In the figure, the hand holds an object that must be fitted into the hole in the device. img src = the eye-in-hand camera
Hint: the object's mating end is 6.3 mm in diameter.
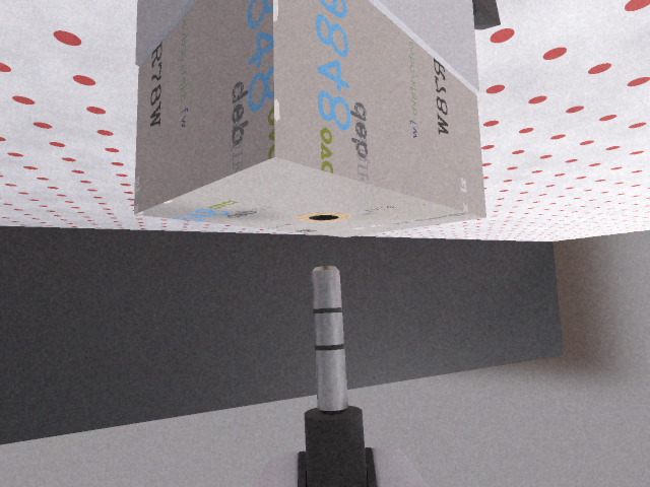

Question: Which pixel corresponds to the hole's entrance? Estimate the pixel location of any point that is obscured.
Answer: (323, 217)
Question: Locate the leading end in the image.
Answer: (325, 267)
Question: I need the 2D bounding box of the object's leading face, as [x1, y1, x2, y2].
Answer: [315, 265, 335, 268]
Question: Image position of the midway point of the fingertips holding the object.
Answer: (335, 454)
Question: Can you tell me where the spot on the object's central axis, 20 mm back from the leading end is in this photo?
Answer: (330, 361)
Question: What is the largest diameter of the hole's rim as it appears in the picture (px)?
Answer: 30
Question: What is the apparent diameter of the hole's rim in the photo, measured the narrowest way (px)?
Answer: 5
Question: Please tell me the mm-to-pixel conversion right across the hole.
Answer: 4.4
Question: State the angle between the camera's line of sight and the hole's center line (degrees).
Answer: 80
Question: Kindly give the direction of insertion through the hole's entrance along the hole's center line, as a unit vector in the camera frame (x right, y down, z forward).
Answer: [-0.03, -0.99, 0.11]
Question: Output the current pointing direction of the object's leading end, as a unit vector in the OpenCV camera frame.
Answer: [-0.06, -0.98, 0.20]
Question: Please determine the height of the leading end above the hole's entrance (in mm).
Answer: 11
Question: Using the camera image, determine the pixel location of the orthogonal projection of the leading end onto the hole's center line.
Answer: (325, 267)
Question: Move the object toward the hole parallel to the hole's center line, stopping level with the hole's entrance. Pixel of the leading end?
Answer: (323, 217)
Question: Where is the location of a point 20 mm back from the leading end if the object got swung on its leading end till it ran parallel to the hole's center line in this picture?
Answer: (327, 360)
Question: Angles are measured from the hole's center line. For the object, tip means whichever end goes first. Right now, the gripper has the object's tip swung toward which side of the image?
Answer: Left
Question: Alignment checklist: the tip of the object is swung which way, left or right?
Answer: left
